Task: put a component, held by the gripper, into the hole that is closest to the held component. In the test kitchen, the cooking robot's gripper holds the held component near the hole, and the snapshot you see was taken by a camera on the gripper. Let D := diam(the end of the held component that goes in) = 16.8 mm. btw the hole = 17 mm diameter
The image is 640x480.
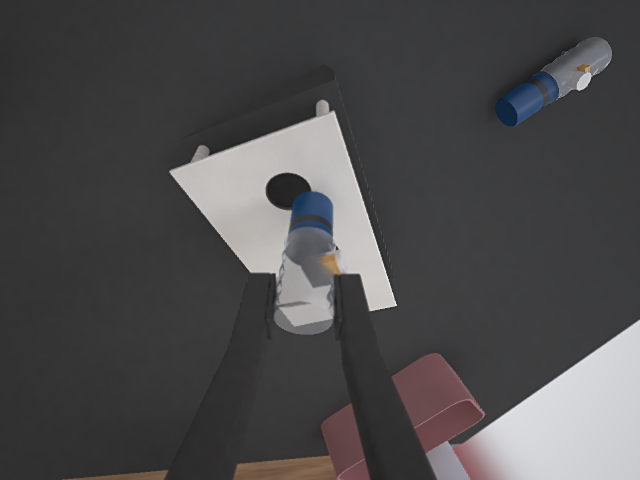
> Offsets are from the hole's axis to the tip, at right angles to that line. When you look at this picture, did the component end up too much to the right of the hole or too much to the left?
right
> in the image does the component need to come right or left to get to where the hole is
left
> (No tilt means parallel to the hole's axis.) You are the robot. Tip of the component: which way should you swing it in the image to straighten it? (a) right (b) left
b
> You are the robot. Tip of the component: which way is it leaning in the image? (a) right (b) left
a
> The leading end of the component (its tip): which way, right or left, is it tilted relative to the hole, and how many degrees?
Right, 3.4°
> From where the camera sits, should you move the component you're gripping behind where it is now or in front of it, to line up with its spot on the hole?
In front
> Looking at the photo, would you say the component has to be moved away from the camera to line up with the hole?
No
